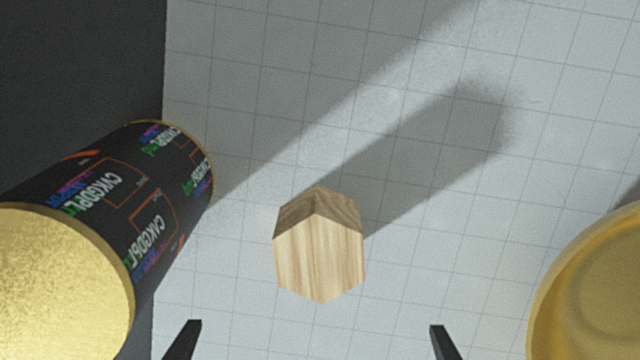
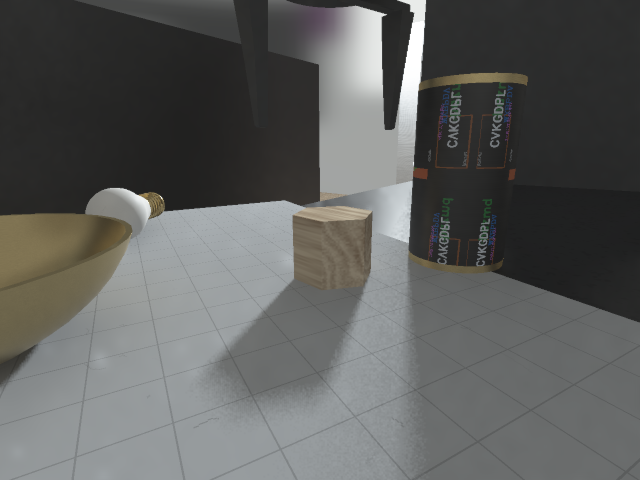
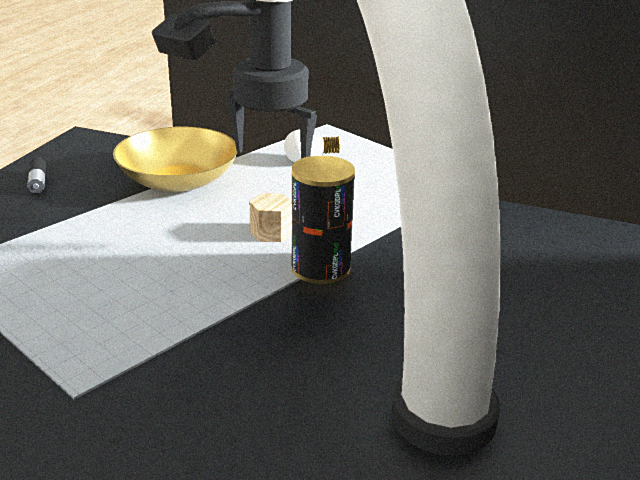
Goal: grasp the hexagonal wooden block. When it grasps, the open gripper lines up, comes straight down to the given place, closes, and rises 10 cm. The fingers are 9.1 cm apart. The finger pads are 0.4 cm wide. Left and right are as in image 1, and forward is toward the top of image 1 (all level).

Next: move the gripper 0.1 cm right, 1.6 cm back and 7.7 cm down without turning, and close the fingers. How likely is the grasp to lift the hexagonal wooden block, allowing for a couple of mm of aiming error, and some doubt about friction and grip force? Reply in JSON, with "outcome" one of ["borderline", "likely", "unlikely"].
{"outcome": "borderline"}

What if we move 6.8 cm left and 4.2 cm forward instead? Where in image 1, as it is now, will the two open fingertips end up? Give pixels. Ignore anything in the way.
[12, 226] and [255, 231]

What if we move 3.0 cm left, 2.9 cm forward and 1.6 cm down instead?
[134, 238] and [353, 243]

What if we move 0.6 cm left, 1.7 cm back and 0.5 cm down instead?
[194, 348] and [408, 353]

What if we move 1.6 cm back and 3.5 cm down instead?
[223, 304] and [411, 308]

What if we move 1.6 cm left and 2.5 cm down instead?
[182, 286] and [383, 291]

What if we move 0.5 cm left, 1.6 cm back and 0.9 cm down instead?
[198, 339] and [409, 344]
